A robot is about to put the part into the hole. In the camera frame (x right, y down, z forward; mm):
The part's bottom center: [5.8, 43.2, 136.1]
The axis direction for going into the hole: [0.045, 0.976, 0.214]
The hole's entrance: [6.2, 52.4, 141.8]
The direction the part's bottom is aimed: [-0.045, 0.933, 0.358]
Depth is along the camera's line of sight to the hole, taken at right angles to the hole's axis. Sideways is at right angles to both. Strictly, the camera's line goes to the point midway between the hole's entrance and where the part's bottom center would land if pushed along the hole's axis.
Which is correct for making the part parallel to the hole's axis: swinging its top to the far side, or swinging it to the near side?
Far side

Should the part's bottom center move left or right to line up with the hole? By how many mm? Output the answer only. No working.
Left, 0.1 mm

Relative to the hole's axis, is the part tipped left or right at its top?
Right

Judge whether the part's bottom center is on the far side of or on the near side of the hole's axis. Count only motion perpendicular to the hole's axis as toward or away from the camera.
Near side
